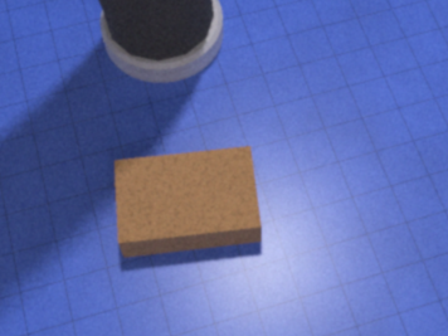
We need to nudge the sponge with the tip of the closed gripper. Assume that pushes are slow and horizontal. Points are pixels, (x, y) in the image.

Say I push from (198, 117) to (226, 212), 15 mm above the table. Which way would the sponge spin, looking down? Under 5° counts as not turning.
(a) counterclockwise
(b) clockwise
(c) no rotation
b

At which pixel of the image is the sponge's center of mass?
(187, 201)

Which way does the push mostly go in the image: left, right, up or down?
down
